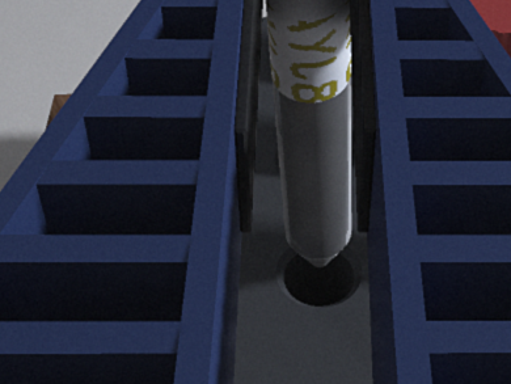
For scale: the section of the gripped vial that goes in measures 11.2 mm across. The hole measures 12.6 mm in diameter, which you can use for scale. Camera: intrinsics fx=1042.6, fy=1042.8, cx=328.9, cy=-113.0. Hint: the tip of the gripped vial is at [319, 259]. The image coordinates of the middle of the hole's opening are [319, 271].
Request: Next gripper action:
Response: Tilt the gripped vial's top 11 deg further from the camera, pivoting on its tip. Shift the gripped vial 0.9 mm further from the camera. Then push it straight in.
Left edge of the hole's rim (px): [283, 270]
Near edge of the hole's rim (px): [318, 301]
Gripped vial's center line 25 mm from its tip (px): [315, 176]
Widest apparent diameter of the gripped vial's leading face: 16 px
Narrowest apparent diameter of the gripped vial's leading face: 15 px
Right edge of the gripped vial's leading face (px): [327, 259]
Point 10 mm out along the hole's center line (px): [319, 231]
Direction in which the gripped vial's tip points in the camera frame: [0.02, 0.76, 0.65]
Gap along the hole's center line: 4.0 mm
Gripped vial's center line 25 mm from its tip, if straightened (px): [321, 152]
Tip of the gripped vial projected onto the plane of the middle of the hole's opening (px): [319, 275]
